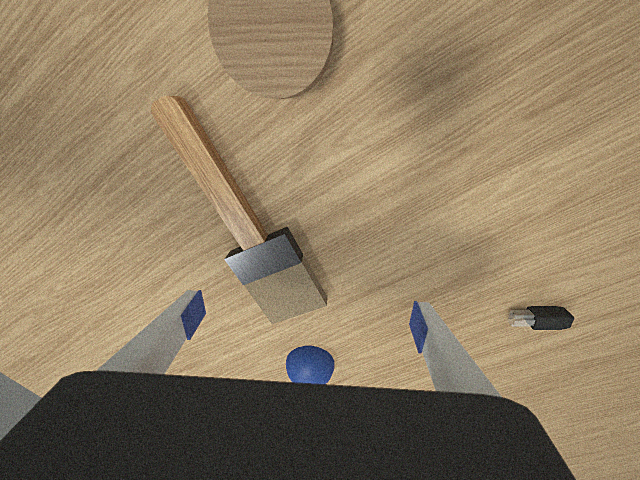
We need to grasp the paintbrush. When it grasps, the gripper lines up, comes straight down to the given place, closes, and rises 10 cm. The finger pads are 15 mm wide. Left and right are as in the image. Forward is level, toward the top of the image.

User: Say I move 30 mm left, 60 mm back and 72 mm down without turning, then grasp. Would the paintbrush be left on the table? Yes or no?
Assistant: No

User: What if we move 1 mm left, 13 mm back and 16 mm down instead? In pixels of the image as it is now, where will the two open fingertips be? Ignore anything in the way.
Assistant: [219, 301] and [399, 310]

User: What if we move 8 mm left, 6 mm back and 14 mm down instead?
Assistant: [203, 292] and [388, 301]
